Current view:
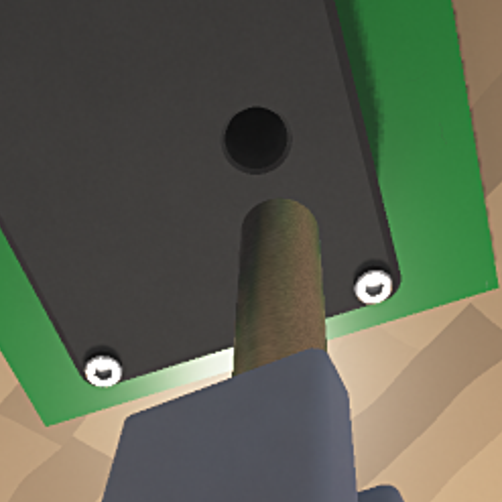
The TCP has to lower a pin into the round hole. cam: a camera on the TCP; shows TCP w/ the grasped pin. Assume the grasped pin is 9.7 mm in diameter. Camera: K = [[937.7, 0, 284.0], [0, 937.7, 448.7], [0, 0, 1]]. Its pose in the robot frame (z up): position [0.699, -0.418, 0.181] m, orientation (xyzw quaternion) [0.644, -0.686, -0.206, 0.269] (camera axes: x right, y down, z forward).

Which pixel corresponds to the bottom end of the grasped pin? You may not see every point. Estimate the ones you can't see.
[279, 231]
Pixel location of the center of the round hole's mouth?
[256, 140]
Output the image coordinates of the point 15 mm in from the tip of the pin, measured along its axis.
[280, 296]
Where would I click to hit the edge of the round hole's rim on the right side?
[287, 133]
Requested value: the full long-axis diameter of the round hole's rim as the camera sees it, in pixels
63
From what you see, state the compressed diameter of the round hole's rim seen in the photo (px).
61
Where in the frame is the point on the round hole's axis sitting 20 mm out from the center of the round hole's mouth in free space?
[267, 192]
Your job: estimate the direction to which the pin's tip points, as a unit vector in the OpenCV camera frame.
[-0.01, -0.66, 0.75]
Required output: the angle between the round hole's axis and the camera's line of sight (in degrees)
21
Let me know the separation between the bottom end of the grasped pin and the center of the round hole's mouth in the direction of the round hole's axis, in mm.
42
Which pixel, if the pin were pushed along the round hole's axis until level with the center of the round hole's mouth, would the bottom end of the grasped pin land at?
[253, 112]
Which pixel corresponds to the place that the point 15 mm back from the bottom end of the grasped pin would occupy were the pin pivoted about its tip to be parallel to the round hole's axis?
[293, 292]
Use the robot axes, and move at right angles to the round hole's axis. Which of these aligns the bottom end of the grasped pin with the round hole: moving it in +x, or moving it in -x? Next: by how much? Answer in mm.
4 mm -x
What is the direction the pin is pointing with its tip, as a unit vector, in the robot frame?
[0.03, -0.10, -0.99]
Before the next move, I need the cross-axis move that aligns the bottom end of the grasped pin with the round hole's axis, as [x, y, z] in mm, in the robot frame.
[-4.4, -0.3, 0.0]
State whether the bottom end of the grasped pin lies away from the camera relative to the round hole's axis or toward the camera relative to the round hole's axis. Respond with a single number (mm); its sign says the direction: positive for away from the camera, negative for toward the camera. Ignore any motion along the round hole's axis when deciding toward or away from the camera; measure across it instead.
-4
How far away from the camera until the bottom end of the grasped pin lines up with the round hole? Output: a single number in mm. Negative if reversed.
4
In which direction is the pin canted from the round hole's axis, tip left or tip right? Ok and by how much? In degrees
6° right
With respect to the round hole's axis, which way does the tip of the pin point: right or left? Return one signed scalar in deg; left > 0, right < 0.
-6
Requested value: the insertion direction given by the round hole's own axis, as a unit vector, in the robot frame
[0.00, 0.00, -1.00]
